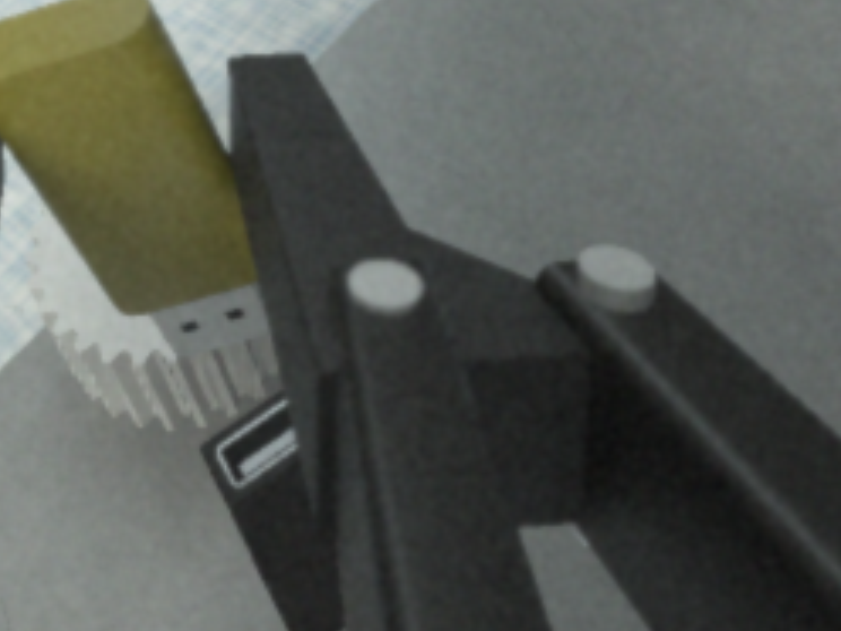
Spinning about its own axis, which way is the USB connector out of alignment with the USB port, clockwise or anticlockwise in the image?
It's out clockwise.

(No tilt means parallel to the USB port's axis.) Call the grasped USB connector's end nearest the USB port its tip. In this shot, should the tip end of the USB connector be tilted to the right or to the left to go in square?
It should be tilted to the left.

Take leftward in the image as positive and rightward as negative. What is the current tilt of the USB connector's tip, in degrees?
-5°

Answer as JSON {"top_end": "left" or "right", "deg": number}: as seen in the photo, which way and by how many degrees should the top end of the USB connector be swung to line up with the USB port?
{"top_end": "right", "deg": 5}

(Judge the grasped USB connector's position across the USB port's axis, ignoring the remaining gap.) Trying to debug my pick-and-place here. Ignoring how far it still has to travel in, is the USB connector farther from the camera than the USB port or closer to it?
Closer

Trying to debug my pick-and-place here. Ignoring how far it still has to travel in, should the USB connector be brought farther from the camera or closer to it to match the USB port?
Farther
